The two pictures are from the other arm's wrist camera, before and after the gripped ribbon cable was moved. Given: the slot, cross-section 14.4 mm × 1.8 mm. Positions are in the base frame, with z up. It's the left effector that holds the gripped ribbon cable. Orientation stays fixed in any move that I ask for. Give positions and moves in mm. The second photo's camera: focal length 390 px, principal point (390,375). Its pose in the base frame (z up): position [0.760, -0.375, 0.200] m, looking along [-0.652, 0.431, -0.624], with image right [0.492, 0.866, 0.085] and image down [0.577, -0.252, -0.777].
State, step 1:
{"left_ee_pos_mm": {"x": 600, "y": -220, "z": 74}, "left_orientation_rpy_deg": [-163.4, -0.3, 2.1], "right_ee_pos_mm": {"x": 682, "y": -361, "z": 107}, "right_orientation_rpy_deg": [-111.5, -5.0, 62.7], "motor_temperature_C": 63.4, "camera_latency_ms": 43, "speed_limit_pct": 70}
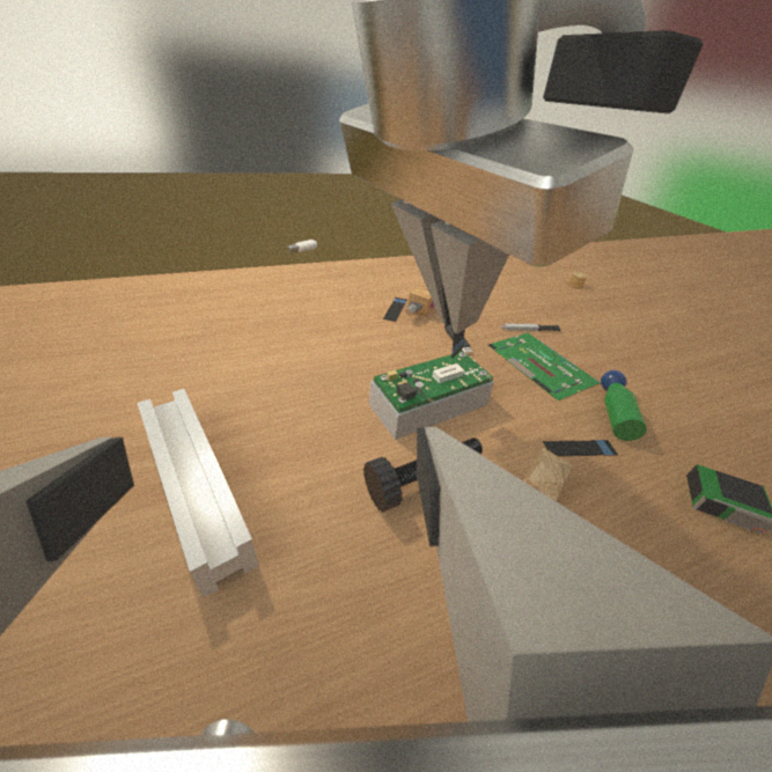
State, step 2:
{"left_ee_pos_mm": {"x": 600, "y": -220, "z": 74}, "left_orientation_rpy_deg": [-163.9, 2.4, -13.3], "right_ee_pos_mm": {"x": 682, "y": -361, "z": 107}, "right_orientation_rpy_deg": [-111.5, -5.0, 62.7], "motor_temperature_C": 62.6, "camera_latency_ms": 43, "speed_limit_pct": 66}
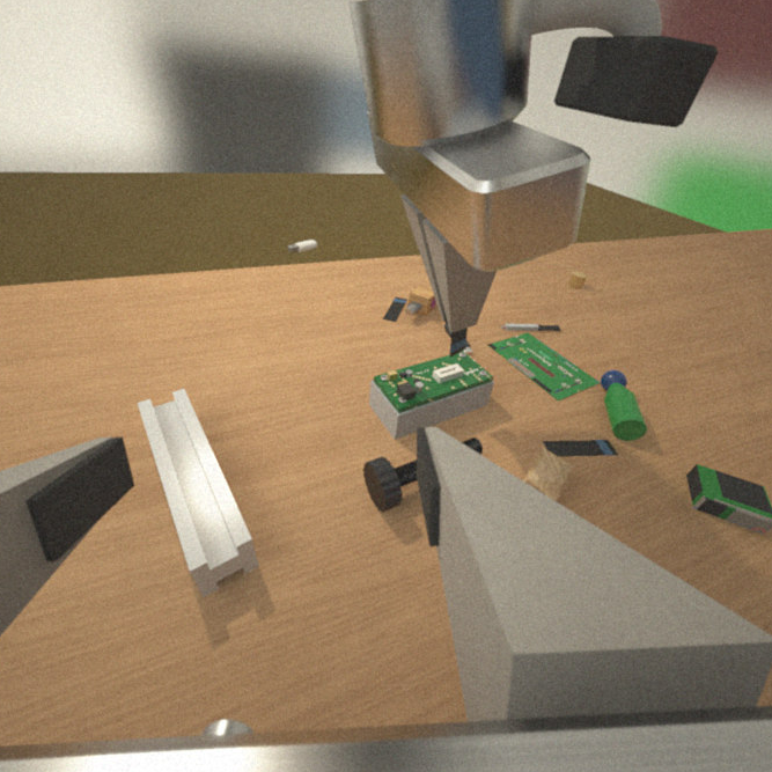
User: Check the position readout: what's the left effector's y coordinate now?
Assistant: -220
